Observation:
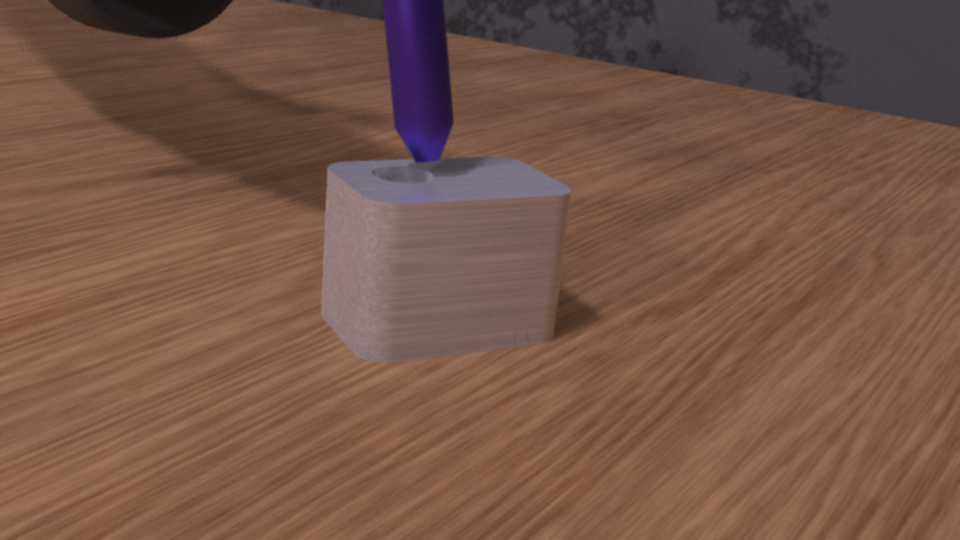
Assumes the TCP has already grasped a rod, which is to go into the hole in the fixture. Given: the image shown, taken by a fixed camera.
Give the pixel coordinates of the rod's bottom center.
[427, 160]
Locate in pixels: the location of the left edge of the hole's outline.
[372, 172]
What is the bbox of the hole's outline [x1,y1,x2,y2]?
[371, 166, 433, 182]
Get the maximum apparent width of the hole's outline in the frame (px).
61 px
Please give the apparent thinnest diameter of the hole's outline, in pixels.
16 px
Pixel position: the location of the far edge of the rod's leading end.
[427, 159]
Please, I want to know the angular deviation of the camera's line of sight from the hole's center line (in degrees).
75 deg
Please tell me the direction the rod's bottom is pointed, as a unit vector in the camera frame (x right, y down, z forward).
[0.08, 0.98, 0.21]
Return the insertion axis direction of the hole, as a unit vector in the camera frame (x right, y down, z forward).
[-0.09, 0.94, 0.34]
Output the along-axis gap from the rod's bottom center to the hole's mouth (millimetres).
3.3 mm
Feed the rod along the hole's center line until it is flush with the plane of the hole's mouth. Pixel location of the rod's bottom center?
[426, 174]
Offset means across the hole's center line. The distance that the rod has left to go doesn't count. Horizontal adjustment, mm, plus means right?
-5.5 mm
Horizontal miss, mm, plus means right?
5.5 mm
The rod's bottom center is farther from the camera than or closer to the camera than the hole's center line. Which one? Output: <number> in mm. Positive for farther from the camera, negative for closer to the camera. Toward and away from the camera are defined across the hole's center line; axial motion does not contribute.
+1.7
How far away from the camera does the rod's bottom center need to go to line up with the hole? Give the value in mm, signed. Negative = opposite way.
-1.7
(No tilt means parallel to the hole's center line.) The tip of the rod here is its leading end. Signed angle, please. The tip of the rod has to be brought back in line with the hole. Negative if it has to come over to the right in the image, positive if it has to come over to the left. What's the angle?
9°
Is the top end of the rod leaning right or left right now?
Left
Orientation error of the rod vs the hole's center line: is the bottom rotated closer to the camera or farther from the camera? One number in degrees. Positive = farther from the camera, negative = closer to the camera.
-8
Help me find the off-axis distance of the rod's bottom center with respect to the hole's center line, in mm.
5.7 mm
